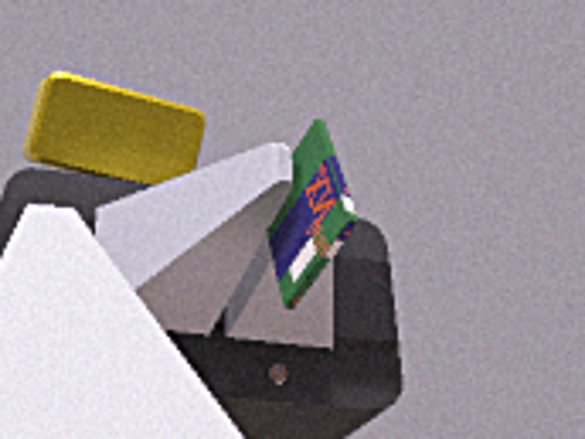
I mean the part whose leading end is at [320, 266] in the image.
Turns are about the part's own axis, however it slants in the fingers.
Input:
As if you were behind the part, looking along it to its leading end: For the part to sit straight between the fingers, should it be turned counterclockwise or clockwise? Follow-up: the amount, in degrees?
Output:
Clockwise, 10°
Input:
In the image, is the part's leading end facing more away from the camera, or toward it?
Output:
Toward
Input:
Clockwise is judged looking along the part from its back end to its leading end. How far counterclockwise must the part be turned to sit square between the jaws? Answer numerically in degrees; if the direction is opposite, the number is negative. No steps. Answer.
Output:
-10
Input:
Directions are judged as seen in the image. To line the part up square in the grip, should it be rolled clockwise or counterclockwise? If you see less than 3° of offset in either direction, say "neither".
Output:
Counterclockwise
